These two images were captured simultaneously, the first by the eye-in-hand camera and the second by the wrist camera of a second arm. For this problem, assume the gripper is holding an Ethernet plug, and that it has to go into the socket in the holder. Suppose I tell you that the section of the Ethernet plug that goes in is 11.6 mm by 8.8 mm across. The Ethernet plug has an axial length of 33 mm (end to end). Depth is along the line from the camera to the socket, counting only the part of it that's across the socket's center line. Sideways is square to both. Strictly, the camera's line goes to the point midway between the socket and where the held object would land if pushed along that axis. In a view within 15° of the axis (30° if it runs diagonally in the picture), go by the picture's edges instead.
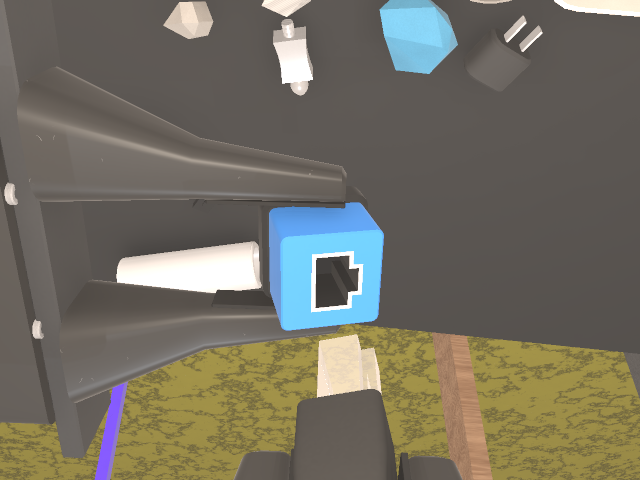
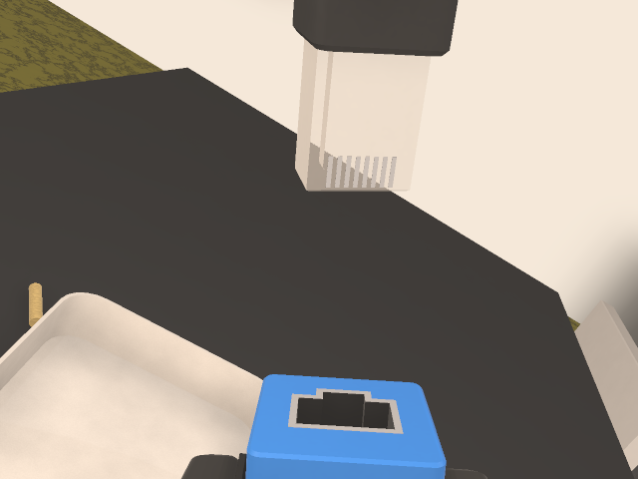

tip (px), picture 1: (345, 363)
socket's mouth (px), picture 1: (332, 282)
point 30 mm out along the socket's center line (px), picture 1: (373, 363)
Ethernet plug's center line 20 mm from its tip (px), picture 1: (347, 450)
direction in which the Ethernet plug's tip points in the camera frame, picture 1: [0.02, -0.46, 0.89]
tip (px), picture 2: (350, 180)
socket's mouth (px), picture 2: (344, 412)
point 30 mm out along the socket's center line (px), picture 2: (361, 183)
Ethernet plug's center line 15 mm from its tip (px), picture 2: (366, 42)
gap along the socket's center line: 0.0308 m
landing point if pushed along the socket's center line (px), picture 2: (333, 433)
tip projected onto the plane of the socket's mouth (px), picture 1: (307, 278)

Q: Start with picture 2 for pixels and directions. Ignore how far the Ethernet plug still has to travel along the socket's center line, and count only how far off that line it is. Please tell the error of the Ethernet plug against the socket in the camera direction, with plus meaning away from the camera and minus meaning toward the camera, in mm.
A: -5.5 mm

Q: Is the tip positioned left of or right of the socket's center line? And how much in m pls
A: left, 0.0012 m

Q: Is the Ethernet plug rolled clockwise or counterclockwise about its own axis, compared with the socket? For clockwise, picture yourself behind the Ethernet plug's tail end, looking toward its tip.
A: counterclockwise

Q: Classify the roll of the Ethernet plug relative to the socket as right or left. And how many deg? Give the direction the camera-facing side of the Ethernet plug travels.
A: right, 14°

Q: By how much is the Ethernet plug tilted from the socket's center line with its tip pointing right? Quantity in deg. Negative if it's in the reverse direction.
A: -3

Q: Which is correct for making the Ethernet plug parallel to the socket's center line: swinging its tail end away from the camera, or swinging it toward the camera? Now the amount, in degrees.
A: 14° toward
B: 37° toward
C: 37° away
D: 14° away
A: D

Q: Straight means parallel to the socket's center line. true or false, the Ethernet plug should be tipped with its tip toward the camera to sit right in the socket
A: true

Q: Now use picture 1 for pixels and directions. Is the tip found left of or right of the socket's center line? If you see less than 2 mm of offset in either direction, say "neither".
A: left

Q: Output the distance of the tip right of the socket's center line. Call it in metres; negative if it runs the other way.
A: -0.0044
